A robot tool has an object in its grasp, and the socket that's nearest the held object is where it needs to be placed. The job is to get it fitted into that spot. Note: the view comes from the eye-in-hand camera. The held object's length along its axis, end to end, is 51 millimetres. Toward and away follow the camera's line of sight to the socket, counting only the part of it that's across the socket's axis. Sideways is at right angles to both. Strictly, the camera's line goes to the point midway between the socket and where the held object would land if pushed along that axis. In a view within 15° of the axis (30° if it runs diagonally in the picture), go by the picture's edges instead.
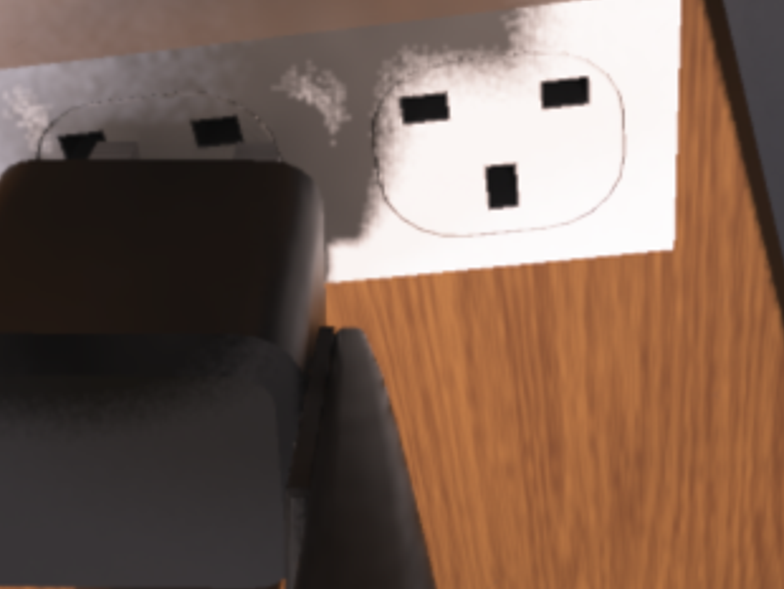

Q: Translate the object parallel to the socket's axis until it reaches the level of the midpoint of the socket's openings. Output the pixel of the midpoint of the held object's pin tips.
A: [197, 189]

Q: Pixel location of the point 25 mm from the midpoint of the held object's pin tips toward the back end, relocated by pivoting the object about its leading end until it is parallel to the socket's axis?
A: [159, 313]

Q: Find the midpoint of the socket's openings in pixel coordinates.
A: [165, 186]

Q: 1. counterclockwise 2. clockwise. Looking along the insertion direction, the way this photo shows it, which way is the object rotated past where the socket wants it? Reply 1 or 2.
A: 2

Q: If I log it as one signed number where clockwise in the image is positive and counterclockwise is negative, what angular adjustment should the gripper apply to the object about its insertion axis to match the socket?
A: -8°

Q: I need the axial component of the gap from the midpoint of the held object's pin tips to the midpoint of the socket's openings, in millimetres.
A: 2

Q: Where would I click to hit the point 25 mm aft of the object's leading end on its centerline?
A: [159, 313]

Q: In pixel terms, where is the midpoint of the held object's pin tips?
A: [195, 197]
